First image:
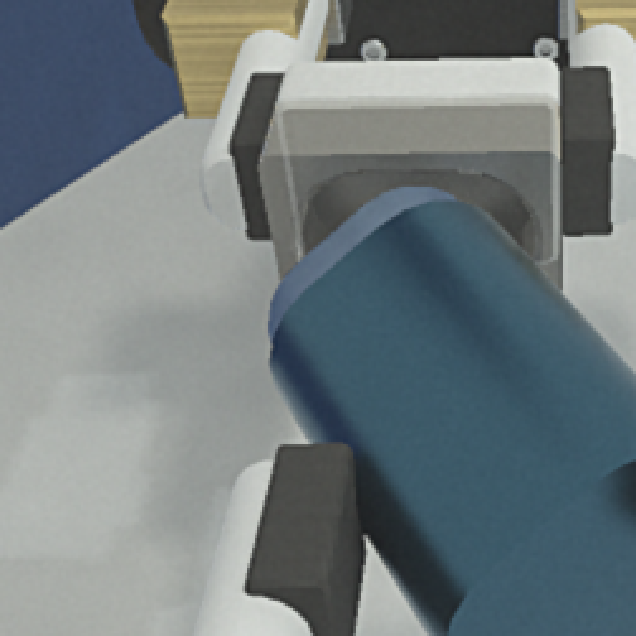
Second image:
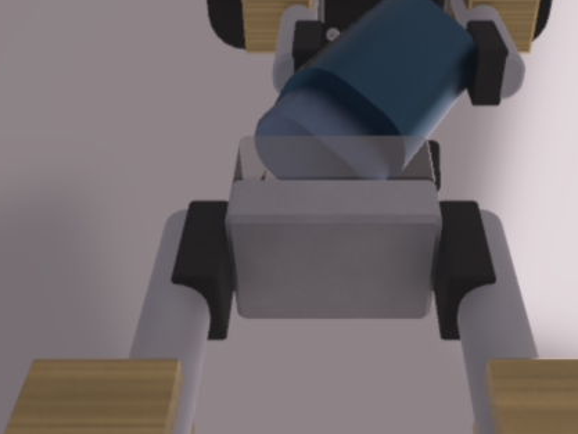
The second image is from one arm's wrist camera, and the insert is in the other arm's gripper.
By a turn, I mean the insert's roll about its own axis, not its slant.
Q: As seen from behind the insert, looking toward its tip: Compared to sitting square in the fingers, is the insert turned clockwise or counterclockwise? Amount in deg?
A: counterclockwise, 28°
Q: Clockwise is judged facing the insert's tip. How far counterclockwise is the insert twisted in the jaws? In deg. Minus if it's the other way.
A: -28
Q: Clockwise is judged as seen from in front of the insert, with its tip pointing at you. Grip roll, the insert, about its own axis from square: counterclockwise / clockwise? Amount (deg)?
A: clockwise, 28°
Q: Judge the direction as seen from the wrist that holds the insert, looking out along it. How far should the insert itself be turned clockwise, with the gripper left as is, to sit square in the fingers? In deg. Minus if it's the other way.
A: 28
